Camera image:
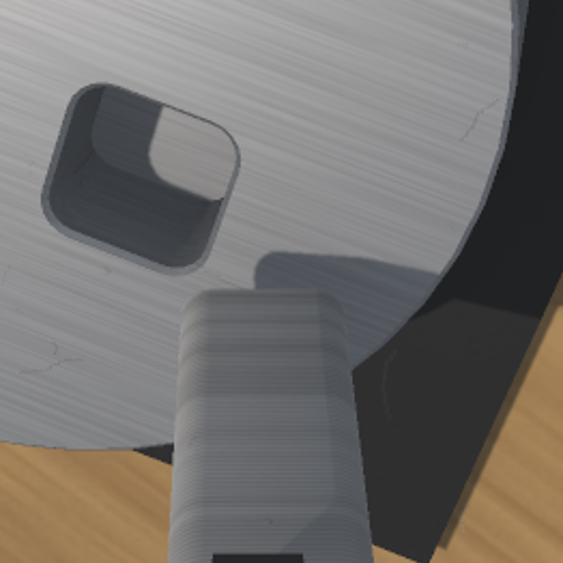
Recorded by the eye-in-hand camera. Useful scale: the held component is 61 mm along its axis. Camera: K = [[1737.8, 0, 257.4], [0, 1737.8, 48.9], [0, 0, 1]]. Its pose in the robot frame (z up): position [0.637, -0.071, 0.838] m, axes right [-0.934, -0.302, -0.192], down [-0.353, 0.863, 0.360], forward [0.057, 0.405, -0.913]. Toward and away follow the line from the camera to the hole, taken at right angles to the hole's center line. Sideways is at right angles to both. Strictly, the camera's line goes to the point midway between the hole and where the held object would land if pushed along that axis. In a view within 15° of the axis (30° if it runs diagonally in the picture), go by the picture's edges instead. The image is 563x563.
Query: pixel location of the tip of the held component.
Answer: [262, 360]
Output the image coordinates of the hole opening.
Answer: [139, 181]
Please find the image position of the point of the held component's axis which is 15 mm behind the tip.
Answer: [266, 483]
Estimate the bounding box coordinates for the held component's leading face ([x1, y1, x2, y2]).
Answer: [180, 288, 345, 430]
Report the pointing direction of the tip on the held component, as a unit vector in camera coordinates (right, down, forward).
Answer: [-0.01, -0.36, 0.93]
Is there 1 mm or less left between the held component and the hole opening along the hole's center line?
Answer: No
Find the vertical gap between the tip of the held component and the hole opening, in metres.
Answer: 0.0073
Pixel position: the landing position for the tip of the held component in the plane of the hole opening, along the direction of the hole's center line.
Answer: [280, 310]
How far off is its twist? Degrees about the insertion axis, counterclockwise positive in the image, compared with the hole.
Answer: +18
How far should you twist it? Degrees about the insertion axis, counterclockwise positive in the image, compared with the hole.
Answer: -18
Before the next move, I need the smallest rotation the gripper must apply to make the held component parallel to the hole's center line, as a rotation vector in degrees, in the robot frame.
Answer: [-4, 11, 0]
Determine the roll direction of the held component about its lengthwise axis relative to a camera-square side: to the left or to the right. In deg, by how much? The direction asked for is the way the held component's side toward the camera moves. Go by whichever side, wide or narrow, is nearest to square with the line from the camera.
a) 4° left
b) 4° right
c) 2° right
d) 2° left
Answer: c
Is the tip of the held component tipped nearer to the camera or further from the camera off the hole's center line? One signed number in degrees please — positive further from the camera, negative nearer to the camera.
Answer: 5
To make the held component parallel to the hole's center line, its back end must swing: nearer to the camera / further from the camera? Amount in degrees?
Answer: 5° further
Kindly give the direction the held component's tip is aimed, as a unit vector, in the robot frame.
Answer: [0.19, 0.07, -0.98]
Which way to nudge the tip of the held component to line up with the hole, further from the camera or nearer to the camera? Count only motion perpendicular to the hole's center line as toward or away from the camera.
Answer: Nearer
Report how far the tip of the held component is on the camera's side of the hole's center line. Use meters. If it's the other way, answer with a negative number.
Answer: -0.0050
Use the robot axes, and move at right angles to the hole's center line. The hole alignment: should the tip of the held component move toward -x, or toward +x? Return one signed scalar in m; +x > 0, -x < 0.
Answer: 0.0135
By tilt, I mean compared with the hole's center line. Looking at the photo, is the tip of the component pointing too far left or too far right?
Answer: It's pointing too far left.
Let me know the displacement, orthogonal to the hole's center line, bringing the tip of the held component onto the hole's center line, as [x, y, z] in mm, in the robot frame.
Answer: [13.5, -6.1, 0.0]
